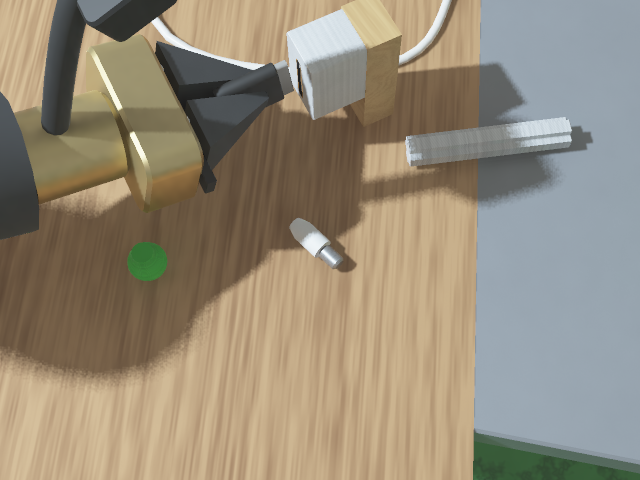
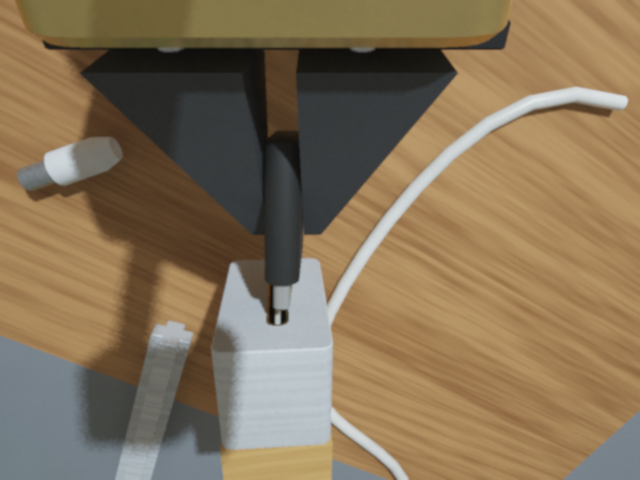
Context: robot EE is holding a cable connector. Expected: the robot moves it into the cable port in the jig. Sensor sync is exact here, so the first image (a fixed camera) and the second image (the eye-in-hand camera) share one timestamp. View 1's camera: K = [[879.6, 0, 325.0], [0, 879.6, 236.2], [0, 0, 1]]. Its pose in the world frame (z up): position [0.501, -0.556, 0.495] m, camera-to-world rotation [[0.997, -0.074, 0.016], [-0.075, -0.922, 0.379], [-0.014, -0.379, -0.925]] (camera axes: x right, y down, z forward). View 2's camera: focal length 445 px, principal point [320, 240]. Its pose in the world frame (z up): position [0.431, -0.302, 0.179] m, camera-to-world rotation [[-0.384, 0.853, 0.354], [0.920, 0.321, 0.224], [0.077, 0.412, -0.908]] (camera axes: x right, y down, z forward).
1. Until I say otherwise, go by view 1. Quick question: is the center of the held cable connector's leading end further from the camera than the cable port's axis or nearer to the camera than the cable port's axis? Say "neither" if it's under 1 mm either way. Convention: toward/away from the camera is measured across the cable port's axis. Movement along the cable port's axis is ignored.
Nearer
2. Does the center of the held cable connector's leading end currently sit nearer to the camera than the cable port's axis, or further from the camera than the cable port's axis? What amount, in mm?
1.8 mm nearer
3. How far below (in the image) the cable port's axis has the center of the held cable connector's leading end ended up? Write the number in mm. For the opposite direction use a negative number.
-4.0
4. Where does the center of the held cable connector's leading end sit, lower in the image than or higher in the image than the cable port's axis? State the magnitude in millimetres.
4.0 mm higher
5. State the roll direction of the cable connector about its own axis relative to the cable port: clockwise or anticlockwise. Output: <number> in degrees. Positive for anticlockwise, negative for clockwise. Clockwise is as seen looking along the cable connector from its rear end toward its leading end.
-4
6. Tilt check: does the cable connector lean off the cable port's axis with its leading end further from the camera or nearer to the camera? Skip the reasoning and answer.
Nearer
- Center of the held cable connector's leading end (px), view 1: [289, 75]
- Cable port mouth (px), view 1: [299, 79]
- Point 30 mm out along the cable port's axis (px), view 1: [252, 99]
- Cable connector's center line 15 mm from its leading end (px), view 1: [266, 86]
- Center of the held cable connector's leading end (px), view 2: [285, 283]
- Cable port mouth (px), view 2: [277, 291]
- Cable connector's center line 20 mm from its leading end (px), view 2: [286, 220]
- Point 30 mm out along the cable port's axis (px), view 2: [274, 202]
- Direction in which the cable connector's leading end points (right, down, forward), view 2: [-0.03, 0.95, 0.32]
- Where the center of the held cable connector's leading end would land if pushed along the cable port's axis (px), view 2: [286, 297]
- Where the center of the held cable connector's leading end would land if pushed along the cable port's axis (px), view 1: [297, 72]
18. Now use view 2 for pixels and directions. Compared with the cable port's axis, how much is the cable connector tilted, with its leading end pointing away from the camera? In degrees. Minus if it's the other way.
-6
